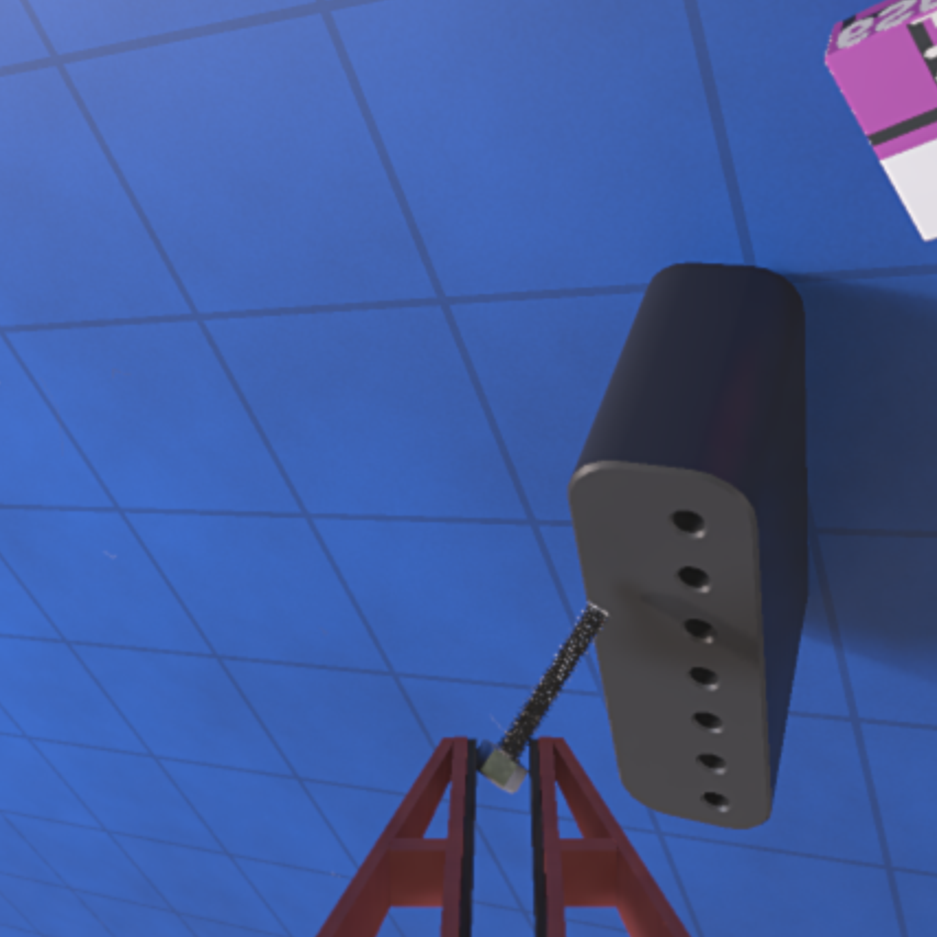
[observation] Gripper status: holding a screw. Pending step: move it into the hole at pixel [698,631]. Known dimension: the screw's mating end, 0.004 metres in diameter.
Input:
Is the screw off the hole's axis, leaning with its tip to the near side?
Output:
Yes
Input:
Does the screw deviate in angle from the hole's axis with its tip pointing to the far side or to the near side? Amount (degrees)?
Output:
32.3° to the near side
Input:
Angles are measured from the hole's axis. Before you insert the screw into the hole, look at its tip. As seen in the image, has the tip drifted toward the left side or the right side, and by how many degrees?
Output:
The right side, 15.5 degrees
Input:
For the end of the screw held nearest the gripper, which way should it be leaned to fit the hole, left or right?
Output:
right
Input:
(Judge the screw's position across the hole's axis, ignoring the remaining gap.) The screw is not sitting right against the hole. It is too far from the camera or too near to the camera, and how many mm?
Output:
Too near to the camera, by 4 mm.
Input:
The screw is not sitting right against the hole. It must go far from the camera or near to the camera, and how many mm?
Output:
Far from the camera, by 4 mm.
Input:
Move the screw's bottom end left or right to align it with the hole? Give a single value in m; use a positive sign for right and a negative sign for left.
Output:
+0.014
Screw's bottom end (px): (599, 608)
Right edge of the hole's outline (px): (713, 636)
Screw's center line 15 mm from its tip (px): (538, 704)
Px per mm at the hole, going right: 7.4
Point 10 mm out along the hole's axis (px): (683, 691)
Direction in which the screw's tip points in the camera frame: [0.56, -0.80, 0.21]
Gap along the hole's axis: 0.004 m
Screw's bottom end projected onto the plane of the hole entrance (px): (607, 584)
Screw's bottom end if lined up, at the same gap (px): (692, 656)
